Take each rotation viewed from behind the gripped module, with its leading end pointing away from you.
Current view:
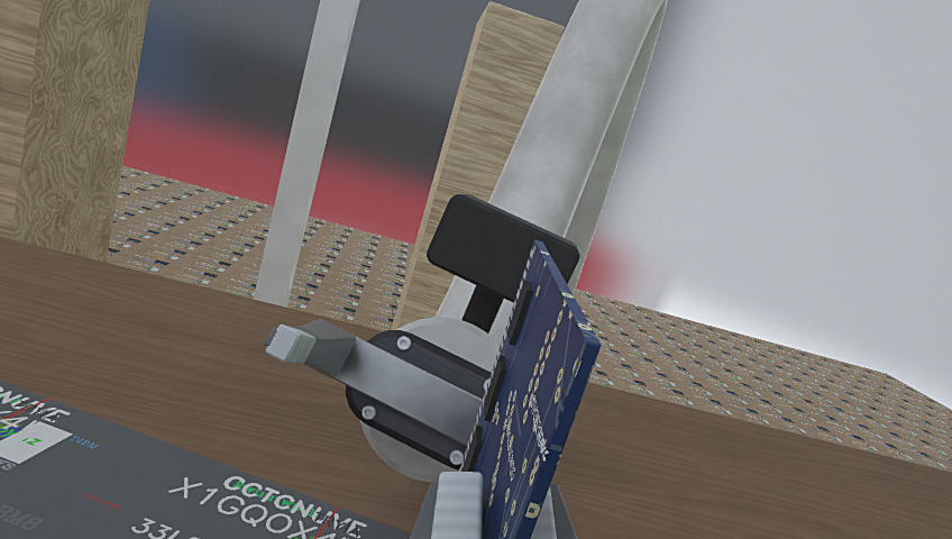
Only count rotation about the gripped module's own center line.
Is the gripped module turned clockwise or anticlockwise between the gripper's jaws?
clockwise

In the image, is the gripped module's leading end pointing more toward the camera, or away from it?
away

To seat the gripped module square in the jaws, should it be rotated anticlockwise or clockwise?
anticlockwise
